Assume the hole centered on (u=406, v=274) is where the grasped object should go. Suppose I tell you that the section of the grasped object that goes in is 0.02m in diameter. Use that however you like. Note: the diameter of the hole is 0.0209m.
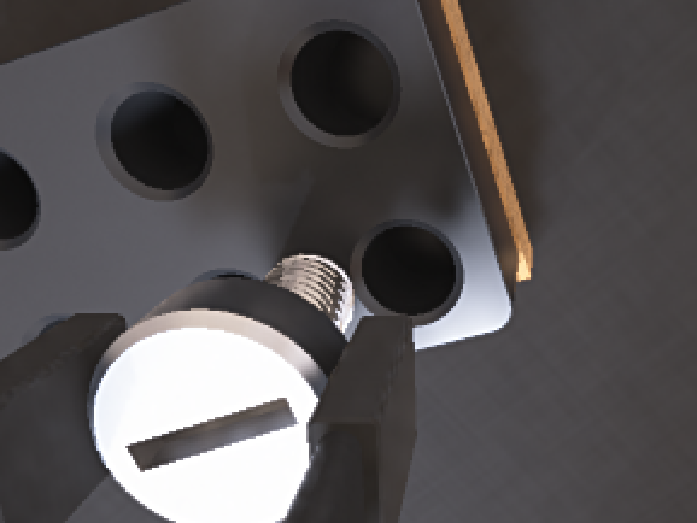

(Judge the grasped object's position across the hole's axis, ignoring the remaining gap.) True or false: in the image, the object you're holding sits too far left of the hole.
True
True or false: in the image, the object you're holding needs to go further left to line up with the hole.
False
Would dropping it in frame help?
No
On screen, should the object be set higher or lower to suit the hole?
higher
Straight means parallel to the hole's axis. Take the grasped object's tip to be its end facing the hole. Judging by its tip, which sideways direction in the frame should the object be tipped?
Right
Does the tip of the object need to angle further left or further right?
Further right
